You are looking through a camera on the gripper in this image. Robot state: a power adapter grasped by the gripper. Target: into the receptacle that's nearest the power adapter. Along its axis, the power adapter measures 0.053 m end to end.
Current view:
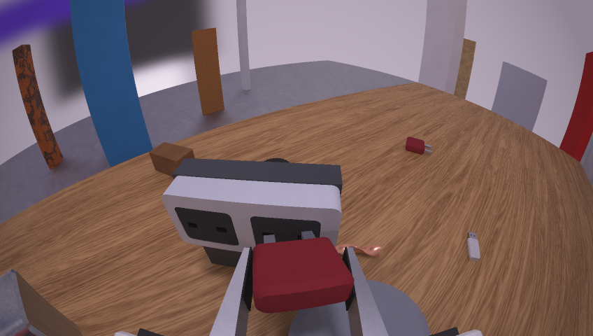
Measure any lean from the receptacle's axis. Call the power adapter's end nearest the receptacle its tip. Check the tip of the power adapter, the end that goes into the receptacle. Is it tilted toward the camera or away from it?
Away from it

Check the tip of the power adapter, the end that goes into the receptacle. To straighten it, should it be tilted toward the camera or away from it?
Toward the camera

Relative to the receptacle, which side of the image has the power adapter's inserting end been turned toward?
Left

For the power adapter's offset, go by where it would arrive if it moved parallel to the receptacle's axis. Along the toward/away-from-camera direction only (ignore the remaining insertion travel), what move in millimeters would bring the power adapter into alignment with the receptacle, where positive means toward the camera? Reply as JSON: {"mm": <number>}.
{"mm": -6.7}

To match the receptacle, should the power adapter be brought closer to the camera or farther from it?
Farther

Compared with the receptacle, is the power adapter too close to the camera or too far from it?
Too close

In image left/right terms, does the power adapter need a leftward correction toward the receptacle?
Yes

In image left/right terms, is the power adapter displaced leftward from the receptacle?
No

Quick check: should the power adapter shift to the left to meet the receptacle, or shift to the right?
It should shift to the left.
